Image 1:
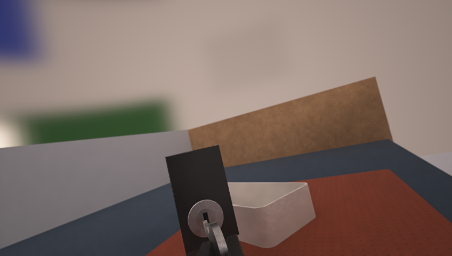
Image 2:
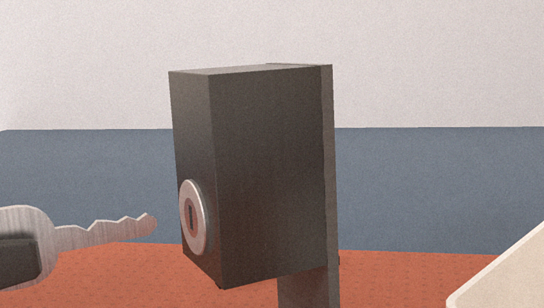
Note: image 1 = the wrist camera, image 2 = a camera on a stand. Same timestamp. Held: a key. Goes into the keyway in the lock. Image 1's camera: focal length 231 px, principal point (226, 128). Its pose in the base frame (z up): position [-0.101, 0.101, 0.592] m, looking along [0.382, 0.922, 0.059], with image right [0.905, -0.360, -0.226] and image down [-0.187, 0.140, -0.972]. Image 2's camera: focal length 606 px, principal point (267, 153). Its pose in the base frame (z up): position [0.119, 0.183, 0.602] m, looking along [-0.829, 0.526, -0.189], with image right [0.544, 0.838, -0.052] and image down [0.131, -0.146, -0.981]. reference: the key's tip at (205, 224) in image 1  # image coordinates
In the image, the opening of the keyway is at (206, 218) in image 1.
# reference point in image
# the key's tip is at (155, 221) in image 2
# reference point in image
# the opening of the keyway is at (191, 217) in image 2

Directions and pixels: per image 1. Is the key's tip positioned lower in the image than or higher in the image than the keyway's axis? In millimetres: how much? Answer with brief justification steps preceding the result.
Tip at (205, 224), keyway at (206, 218)
Gap along the axis ≈ 11.5 mm
Pushed straight in, it lands at (202, 219)
Its miss has a component of 0.7 px toward the bottom of the picture
Scale that way ≈ 1.47 px/mm
Offset = 0.7 / 1.47 = 0.5 mm
=> Lower, 0.5 mm
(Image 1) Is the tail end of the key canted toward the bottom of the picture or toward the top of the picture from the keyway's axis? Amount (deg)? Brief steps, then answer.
Tip at (205, 224)
30 mm back along its center line: (214, 240)
If it were straight, that would be at (214, 240)
The difference has a component of 0.4 px toward the bottom of the picture
At about 1.97 px/mm, that's 0.4 / 1.97 = 0.2 mm
Its tail end leans asin(0.2 / 30) = 0° that way
=> 0°
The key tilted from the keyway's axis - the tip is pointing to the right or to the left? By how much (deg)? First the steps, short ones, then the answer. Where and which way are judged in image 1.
Tip at (205, 224)
30 mm back along its center line: (214, 240)
If it were straight, that would be at (214, 240)
The difference has a component of 0.4 px to the left
At about 1.84 px/mm, that's 0.4 / 1.84 = 0.2 mm
Its tail end leans asin(0.2 / 30) = 0° that way
=> 0°
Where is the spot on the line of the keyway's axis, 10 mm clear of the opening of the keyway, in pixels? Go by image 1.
(208, 222)
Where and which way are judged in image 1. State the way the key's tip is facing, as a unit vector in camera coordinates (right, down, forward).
[-0.25, 0.11, 0.96]
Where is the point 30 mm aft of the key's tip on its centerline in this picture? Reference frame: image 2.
(63, 238)
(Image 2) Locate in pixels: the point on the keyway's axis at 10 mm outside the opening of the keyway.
(162, 223)
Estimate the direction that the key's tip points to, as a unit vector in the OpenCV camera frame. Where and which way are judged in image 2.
[0.90, -0.13, 0.42]
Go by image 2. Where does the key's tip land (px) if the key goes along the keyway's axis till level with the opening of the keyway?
(188, 215)
